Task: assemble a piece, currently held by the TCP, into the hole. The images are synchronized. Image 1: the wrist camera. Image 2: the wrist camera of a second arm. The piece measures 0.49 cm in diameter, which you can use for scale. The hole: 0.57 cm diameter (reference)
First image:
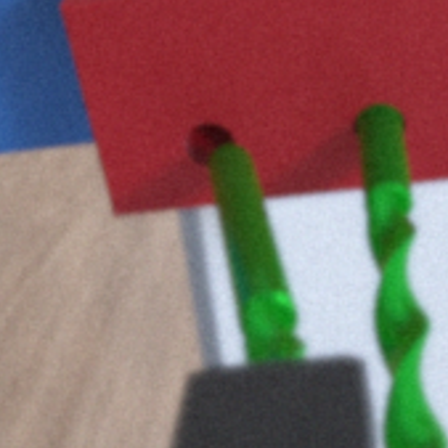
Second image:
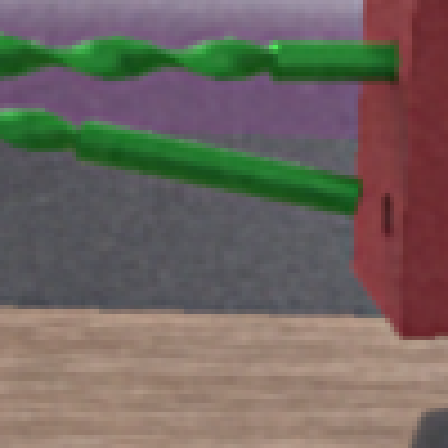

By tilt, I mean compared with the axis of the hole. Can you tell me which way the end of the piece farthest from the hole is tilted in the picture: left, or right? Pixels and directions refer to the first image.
Right

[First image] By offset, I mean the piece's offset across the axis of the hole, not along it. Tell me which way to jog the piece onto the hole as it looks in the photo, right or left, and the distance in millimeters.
Left, 2 millimeters

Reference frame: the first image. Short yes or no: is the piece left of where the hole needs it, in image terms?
No

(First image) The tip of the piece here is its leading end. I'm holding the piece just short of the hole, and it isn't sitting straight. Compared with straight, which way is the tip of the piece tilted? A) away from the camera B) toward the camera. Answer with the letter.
A

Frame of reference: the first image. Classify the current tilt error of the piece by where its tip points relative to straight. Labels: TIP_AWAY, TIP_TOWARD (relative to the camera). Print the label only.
TIP_AWAY
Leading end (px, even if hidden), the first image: (230, 164)
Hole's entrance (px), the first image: (210, 145)
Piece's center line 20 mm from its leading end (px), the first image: (251, 249)
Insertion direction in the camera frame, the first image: [0.04, -0.39, 0.92]
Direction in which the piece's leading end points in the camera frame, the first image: [-0.11, -0.19, 0.97]
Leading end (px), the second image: (359, 198)
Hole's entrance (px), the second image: (387, 216)
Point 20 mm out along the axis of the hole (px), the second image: (217, 220)
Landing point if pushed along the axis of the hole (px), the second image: (389, 197)
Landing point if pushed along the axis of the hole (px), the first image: (232, 146)

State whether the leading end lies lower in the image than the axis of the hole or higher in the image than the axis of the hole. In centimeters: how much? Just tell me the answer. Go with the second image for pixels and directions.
0.2 cm higher

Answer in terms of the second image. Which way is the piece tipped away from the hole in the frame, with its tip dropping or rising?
dropping

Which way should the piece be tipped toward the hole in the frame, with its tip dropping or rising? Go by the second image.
rising
